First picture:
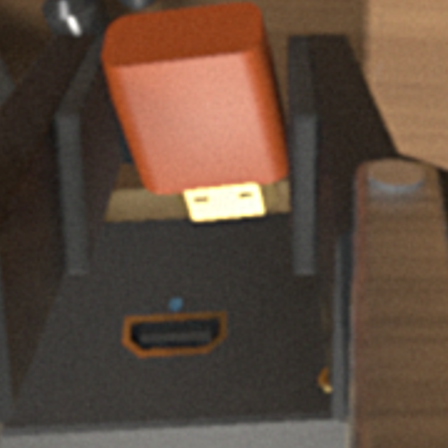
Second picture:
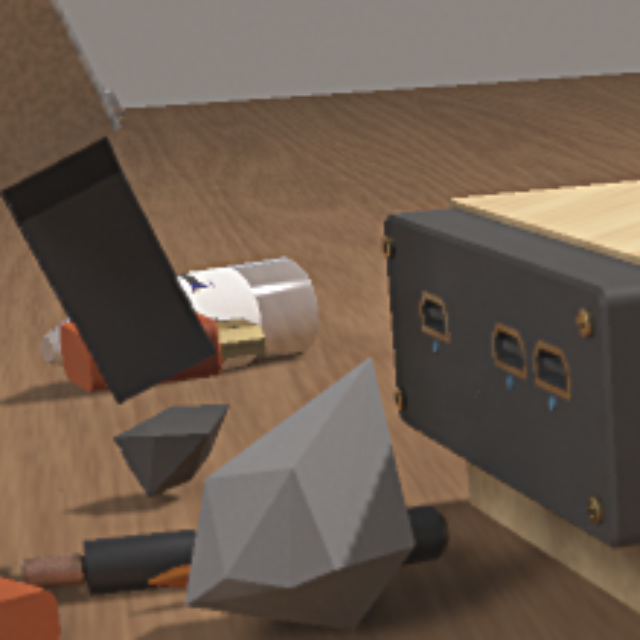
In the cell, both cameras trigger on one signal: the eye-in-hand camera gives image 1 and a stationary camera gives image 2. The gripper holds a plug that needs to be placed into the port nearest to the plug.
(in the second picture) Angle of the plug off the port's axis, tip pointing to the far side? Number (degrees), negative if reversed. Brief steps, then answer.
If it were straight, the plug would be seen about 78° from end-on
It's seen about 73° from end-on
Its rear end leans 78 - 73 = 5° to the near side, so its tip points to the far side
Final answer: 5
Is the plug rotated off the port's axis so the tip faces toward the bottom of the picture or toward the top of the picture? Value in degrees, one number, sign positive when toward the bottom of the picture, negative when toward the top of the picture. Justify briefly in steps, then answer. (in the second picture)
Tip at (253, 334)
30 mm back along its center line: (88, 356)
If it were straight, that would be at (84, 352)
The difference has a component of 4.0 px toward the bottom of the picture
At about 5.94 px/mm, that's 4.0 / 5.94 = 0.7 mm
Its rear end leans asin(0.7 / 30) = 1° that way, so its tip points toward the top of the picture
Final answer: -1
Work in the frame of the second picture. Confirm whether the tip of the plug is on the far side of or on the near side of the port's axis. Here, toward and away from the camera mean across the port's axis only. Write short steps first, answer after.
The second picture: tip at (253, 334), port at (434, 316)
The first picture: tip at (229, 204), port at (174, 334)
Let g be the gap along the axis, d the offset away from the second picture's camera, and s the offset downward in the second picture
s ≈ -0.3 mm
In the second picture it looks 32.1 mm out along the axis: 0.96 g + 0.27 d = 32.1
In the first picture it looks 11.4 mm across the axis (right is positive): 1.0 d + 0.09 s = 11.4
Solving: g = 30.2 mm, d = 11.4 mm
Final answer: Far side
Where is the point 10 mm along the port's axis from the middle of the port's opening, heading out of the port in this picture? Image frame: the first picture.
(166, 298)
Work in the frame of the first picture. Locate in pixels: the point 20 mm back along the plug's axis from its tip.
(202, 105)
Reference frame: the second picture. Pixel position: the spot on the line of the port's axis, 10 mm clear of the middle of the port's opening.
(379, 322)
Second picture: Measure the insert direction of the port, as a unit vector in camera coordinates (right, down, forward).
[0.94, -0.17, 0.29]
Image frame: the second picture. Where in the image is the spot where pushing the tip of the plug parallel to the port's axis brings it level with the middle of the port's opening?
(416, 316)
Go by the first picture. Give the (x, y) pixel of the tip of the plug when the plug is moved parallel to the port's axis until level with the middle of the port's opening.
(244, 322)
